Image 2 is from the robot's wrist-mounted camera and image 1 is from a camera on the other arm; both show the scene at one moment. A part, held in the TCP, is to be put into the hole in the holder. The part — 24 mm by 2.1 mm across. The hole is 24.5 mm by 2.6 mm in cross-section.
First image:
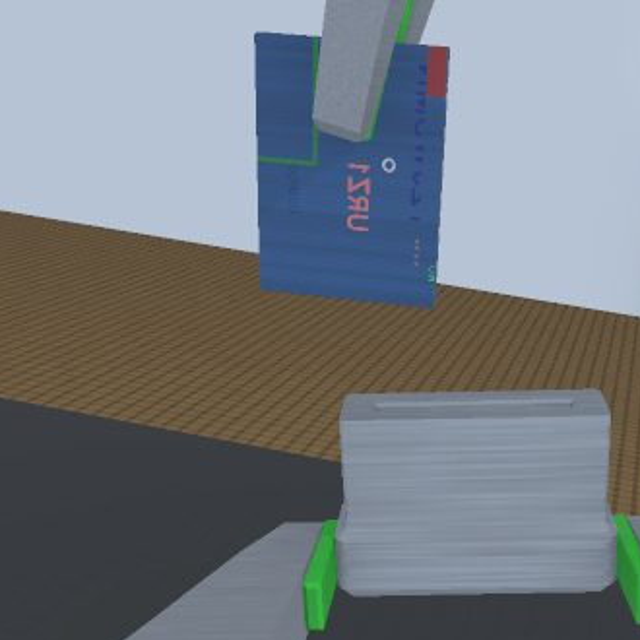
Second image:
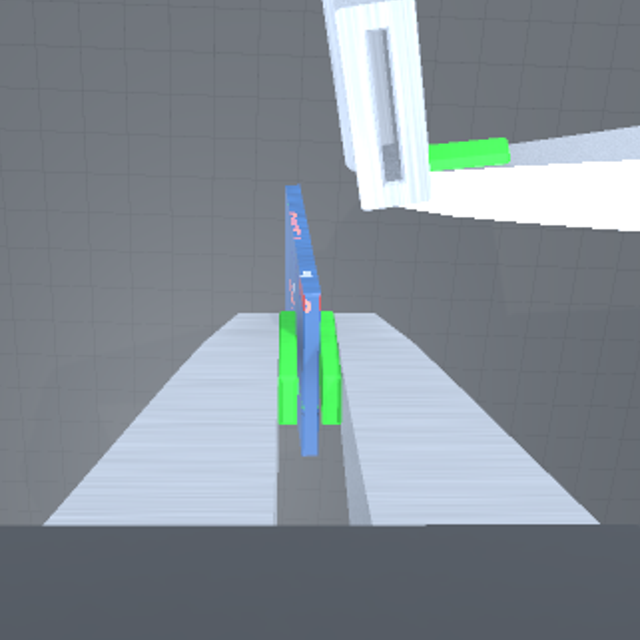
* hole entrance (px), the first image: (473,404)
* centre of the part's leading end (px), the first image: (347,297)
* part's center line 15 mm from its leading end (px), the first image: (349,183)
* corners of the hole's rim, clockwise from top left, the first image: (376,403), (570,399), (572,405), (375,409)
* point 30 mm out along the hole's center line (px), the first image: (471,151)
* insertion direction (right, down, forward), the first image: [0.02, 0.91, 0.41]
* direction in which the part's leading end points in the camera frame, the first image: [-0.06, 0.88, 0.46]
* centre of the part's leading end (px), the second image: (292,258)
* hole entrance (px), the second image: (386,110)
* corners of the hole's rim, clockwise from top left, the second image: (368,33), (386,30), (402,181), (386,183)
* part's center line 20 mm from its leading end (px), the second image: (303,328)
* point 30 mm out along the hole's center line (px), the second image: (409,214)
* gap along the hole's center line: 10.2 mm
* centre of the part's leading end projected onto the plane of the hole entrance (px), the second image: (290,223)
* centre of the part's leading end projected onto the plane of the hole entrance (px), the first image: (351,370)

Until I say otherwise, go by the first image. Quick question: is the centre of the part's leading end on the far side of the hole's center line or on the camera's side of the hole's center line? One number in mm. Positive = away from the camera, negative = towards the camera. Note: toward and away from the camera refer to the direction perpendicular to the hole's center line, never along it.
17.6

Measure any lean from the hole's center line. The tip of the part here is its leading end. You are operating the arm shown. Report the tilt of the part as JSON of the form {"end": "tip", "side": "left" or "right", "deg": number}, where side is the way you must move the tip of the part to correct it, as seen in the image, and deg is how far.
{"end": "tip", "side": "right", "deg": 5}

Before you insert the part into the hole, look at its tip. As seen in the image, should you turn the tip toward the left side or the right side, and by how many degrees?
The right side, 5 degrees

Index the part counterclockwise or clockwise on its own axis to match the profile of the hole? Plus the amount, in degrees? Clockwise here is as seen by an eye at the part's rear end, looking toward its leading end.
9° counterclockwise

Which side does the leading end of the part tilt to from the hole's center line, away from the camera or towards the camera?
away

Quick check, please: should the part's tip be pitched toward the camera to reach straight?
Yes

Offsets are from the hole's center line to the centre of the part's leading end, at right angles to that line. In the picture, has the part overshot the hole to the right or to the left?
It has overshot to the left.

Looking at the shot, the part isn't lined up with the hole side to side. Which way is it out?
Left
